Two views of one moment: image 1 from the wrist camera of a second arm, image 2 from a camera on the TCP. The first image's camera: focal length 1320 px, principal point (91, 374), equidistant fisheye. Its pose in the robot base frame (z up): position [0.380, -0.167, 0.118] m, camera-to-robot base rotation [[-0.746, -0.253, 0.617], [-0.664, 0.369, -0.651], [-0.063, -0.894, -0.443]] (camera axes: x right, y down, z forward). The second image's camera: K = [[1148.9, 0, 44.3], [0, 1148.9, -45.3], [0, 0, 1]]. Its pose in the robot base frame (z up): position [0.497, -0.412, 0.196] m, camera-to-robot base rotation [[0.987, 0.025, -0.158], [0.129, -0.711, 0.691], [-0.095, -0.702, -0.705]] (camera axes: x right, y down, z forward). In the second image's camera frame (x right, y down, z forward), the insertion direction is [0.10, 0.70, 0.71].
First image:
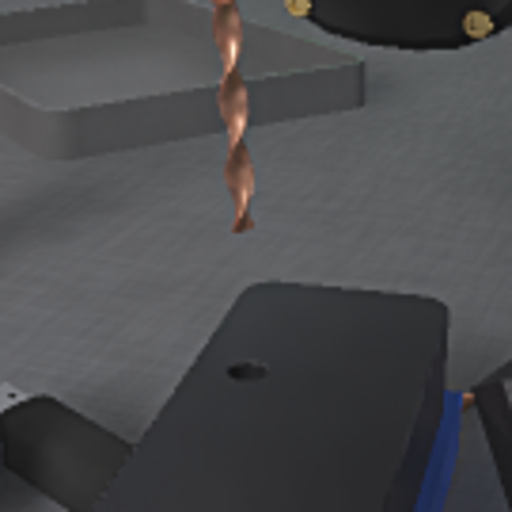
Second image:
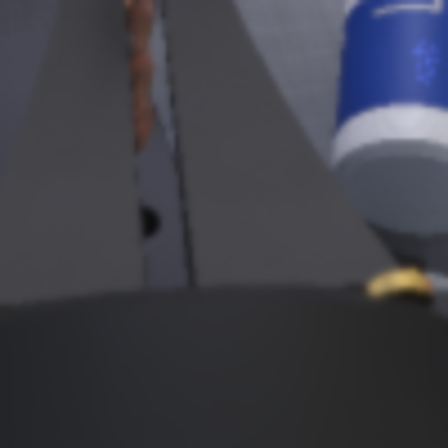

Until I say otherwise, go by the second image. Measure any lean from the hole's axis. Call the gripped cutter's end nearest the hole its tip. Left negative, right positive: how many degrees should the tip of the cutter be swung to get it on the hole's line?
2°

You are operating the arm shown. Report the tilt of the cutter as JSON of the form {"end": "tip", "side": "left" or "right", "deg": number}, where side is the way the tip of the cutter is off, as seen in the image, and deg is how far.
{"end": "tip", "side": "left", "deg": 2}
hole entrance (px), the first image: (247, 370)
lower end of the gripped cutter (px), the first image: (243, 229)
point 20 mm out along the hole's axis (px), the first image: (246, 245)
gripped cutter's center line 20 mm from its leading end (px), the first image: (232, 94)
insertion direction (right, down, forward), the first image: [0.06, 0.89, 0.44]
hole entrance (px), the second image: (141, 222)
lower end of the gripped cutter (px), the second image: (139, 144)
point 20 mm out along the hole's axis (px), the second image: (136, 151)
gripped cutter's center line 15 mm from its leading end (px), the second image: (139, 78)
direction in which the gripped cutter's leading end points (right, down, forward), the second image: [0.06, 0.73, 0.68]
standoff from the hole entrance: 22 mm
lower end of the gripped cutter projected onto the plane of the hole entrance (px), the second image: (144, 223)
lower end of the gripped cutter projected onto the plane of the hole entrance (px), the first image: (245, 369)

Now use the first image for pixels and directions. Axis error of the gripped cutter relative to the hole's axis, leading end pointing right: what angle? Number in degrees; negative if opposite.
3

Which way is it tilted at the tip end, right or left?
right
